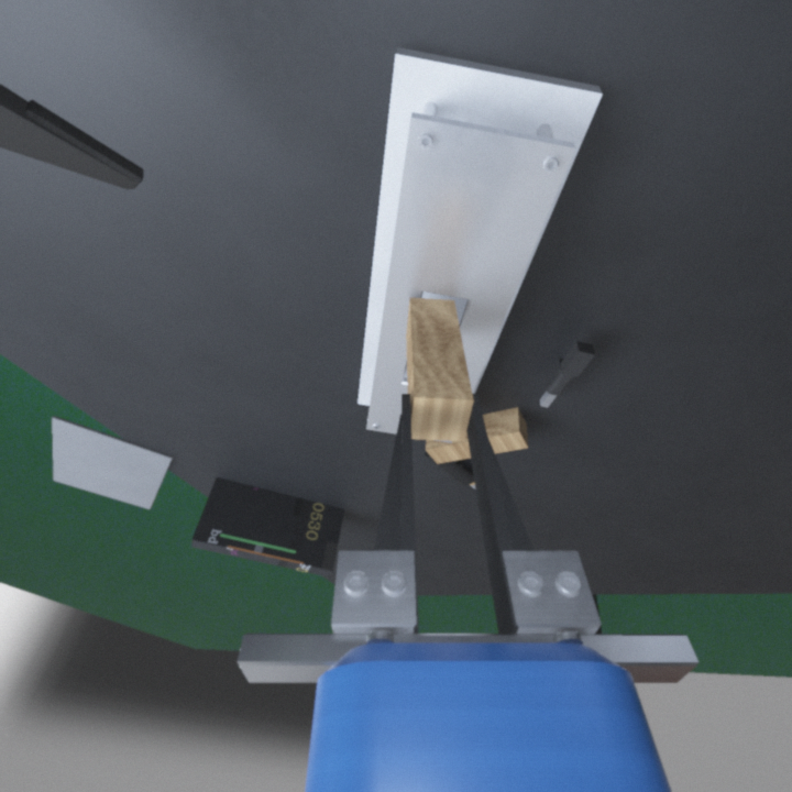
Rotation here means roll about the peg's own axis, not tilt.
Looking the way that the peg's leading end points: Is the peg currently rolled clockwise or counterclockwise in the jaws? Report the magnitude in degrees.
clockwise, 4°

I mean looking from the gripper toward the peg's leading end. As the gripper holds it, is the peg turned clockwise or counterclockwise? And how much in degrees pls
clockwise, 4°
